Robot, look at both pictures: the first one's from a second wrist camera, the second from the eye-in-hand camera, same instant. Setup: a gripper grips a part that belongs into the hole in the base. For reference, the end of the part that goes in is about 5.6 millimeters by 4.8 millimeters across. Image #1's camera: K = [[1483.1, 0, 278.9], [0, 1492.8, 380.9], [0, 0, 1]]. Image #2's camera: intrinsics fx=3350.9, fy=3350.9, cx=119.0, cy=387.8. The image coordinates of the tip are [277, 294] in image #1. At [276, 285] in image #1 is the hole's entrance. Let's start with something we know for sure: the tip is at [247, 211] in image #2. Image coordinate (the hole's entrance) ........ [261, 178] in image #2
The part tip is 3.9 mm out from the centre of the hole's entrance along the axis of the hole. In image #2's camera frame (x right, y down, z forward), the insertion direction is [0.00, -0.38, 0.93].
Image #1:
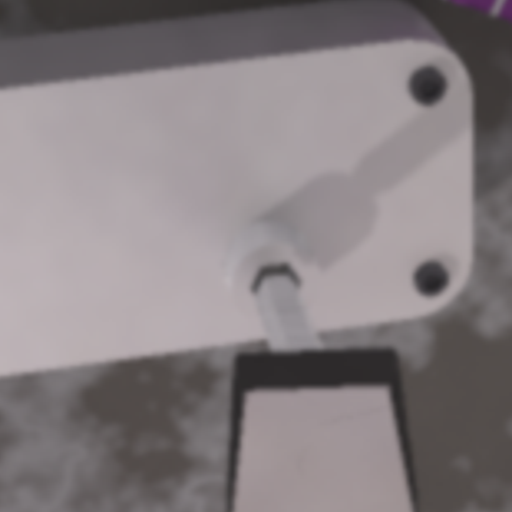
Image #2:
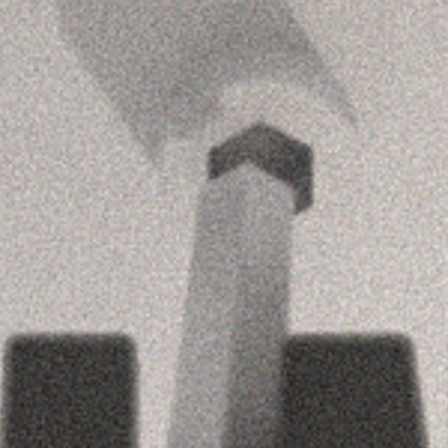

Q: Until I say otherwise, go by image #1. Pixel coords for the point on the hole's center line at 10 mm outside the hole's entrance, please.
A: [290, 325]
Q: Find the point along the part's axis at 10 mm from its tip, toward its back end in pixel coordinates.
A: [290, 330]
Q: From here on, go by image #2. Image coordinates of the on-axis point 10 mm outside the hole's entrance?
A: [268, 242]
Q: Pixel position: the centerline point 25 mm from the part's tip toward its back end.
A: [230, 398]
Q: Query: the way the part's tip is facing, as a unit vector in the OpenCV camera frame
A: [0.06, -0.38, 0.92]
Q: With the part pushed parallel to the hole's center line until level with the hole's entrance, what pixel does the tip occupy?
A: [244, 187]
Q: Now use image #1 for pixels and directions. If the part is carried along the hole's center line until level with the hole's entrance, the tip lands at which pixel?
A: [271, 279]
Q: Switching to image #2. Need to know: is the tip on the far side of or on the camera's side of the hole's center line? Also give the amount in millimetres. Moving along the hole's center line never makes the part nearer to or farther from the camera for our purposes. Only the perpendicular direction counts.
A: Far side, 0.4 mm
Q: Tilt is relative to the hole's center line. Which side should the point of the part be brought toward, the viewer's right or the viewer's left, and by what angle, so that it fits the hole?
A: The viewer's left, 4°
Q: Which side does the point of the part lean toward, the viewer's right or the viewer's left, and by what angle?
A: The viewer's right, 4°
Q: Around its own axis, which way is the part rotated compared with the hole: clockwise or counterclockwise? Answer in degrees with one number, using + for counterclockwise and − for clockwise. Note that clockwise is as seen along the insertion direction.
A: -1
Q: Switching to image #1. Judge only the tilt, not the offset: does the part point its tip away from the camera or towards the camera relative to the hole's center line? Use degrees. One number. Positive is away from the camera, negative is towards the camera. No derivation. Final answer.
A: 4
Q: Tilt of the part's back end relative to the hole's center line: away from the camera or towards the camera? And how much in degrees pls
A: Towards, 4 degrees
